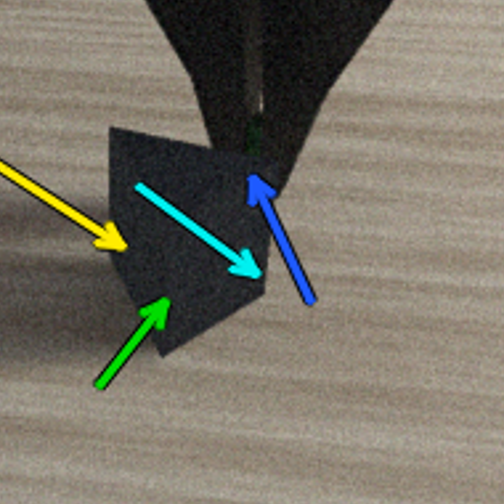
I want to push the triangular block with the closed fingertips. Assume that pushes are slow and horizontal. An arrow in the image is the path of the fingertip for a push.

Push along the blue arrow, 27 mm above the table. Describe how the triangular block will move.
It slides, and turns counterclockwise by about 45° (seen from above).
